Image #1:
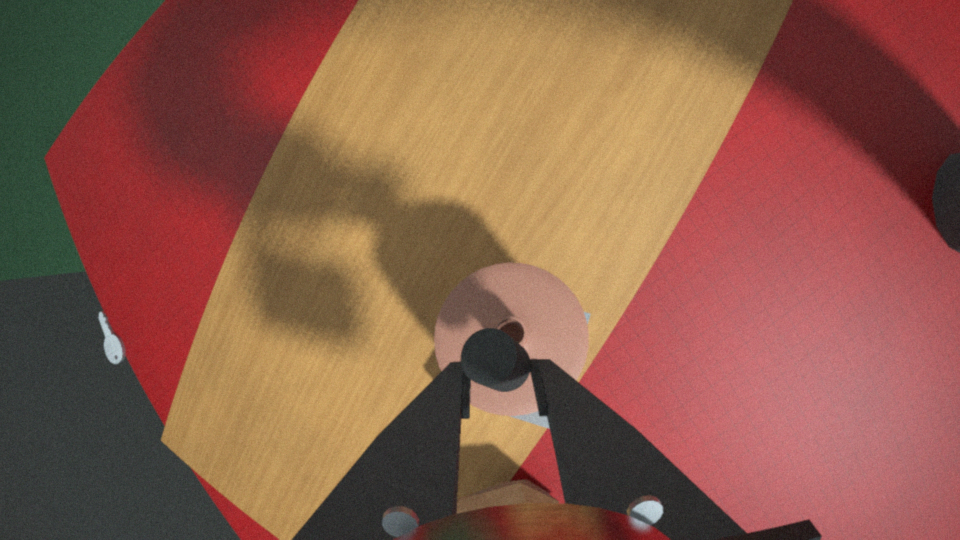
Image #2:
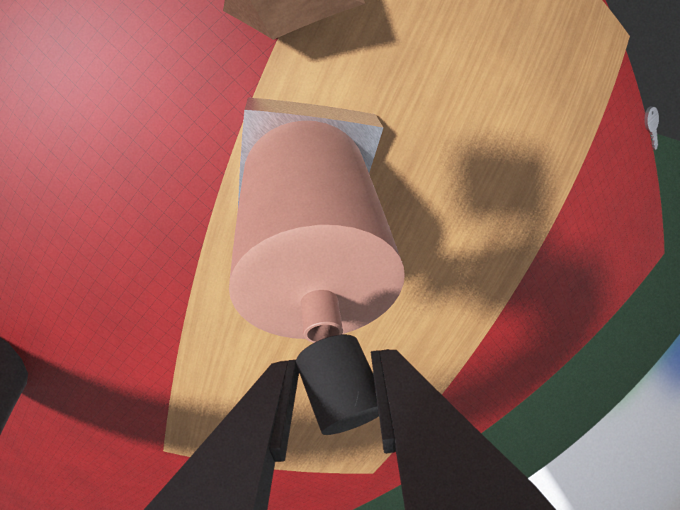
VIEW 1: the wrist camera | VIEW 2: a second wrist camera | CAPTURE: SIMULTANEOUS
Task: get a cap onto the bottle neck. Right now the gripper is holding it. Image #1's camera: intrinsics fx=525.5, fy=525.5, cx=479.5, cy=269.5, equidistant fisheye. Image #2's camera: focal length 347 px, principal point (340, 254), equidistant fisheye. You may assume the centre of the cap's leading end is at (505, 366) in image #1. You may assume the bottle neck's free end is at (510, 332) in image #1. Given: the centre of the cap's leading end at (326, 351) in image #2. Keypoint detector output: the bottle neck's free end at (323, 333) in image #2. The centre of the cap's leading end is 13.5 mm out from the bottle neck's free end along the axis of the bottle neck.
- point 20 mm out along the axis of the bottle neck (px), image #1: (508, 325)
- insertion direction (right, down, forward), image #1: [0.09, 0.24, 0.97]
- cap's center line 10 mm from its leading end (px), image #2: (340, 385)
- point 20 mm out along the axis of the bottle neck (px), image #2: (331, 392)
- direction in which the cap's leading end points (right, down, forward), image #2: [-0.36, -0.71, 0.60]
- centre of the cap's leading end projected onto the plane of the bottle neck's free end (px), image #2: (321, 310)
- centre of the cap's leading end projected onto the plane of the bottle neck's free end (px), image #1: (506, 368)
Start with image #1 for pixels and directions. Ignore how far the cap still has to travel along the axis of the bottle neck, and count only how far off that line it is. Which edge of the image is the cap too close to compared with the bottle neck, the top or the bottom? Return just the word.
bottom
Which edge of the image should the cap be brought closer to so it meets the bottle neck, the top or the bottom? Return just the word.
top
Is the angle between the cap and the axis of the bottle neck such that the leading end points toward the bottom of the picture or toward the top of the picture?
down
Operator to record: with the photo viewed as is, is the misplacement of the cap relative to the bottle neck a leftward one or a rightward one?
Leftward
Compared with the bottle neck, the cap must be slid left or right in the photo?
Right
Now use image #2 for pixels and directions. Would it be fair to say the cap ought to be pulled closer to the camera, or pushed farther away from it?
pushed
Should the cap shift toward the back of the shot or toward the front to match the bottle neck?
Toward the back
